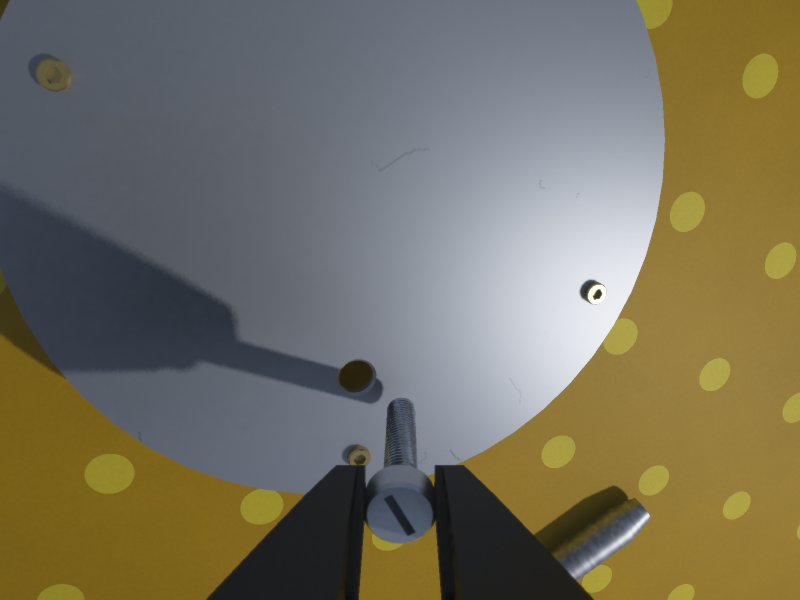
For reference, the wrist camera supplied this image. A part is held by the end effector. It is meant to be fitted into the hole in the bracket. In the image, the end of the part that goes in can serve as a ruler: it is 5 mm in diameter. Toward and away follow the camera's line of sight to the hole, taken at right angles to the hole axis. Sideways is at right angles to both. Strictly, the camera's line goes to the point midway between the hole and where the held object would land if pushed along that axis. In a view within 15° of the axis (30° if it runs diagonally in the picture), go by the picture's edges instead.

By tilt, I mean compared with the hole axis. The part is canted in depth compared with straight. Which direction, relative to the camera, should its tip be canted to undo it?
Toward the camera
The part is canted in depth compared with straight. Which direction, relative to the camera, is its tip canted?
Away from the camera
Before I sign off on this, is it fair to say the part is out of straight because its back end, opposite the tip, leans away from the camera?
No
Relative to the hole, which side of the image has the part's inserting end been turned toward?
Right
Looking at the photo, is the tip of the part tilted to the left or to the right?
To the right.
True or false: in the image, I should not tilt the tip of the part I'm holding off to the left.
False
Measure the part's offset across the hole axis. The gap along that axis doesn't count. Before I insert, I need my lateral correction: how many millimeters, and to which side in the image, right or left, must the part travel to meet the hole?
4.3 mm, left
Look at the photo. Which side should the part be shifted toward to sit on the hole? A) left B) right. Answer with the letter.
A
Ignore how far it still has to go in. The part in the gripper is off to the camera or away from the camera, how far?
Away from the camera, 7.4 mm.
